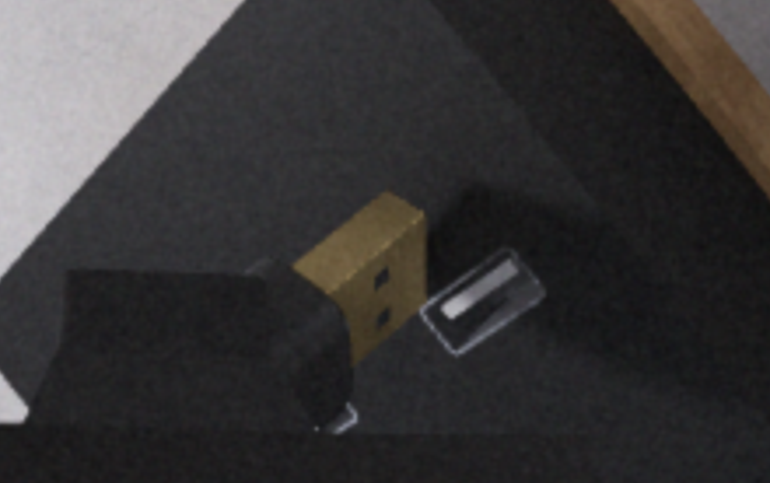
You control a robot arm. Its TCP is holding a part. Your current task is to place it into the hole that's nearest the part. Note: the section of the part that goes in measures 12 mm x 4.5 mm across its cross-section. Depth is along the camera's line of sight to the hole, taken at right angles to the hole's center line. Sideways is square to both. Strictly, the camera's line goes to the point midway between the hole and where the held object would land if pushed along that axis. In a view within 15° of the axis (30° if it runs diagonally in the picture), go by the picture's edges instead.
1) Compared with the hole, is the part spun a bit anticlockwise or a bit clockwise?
anticlockwise

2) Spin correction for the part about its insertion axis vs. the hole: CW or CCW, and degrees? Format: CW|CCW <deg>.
CW 33

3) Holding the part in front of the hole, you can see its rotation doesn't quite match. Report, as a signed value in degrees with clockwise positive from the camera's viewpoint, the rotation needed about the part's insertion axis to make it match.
+33 degrees

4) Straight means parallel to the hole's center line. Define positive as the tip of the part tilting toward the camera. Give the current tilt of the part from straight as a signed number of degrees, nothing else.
20

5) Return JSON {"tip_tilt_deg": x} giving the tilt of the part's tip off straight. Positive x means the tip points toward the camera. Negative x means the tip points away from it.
{"tip_tilt_deg": 20}

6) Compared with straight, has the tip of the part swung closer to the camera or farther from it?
closer

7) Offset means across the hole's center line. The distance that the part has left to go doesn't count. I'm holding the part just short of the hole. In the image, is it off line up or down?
up
